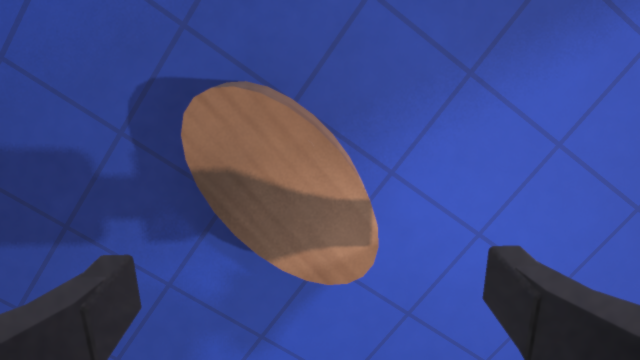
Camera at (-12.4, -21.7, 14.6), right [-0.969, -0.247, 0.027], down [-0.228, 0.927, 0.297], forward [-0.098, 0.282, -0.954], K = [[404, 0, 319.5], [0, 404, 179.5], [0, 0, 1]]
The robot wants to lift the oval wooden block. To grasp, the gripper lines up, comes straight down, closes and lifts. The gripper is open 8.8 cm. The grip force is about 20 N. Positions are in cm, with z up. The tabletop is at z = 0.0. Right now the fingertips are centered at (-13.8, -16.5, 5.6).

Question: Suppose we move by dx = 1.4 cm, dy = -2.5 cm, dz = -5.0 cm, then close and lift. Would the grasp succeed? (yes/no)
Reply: yes
